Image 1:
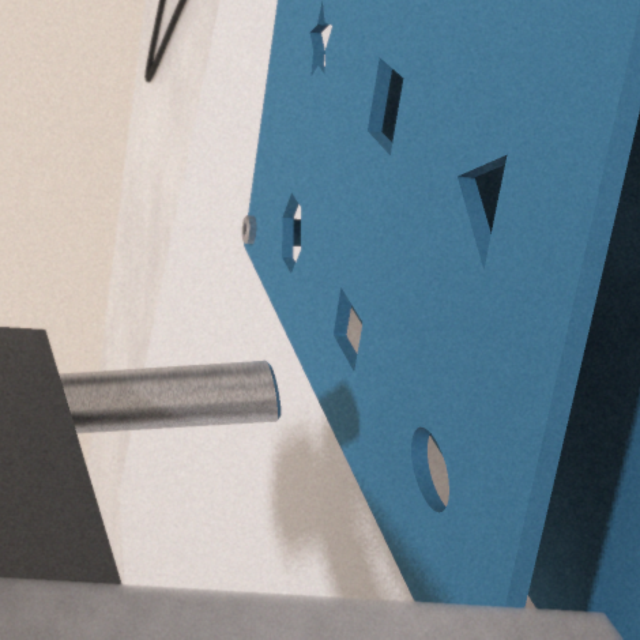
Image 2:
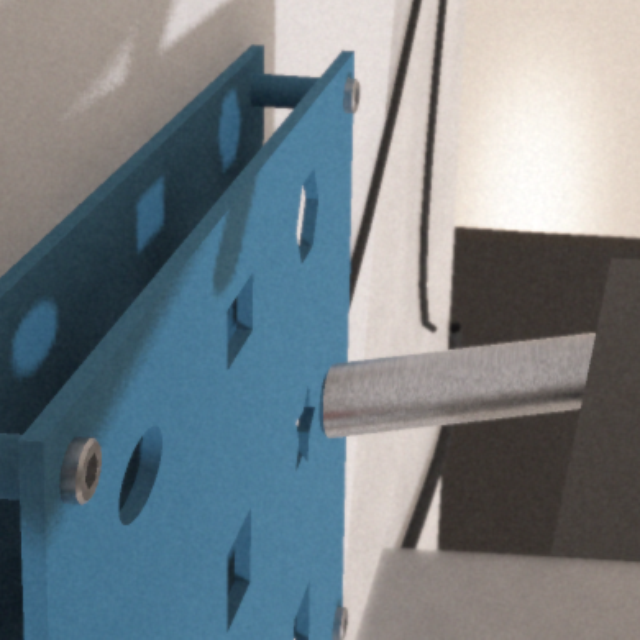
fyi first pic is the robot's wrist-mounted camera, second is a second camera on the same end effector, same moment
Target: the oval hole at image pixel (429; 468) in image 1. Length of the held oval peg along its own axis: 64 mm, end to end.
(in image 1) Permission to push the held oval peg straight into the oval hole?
No. Tilt the held oval peg's rear end 7° toward the top of the picture and 7° toward the viewer, pivoting on its tip. Twist it 2° clockwise, as seen from its rear end. Move the held oval peg 8 mm toward the bottom of the picture and 14 mm toward the viewer. Then slide it straight in.
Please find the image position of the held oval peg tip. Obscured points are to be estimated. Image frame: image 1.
[274, 390]
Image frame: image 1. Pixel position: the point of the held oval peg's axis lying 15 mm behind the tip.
[151, 397]
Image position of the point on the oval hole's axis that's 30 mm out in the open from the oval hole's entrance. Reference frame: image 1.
[158, 452]
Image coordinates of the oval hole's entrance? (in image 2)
[141, 474]
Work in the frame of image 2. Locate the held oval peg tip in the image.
[327, 400]
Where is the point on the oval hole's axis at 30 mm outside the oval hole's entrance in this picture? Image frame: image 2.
[466, 493]
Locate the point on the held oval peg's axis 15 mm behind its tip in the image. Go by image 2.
[473, 383]
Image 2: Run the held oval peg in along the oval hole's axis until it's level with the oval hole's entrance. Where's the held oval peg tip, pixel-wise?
[193, 392]
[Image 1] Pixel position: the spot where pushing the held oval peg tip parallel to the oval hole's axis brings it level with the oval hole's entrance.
[386, 397]
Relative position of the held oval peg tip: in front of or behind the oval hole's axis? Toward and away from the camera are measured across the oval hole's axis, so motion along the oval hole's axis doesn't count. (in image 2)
behind
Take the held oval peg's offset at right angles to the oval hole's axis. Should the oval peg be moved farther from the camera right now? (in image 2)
No
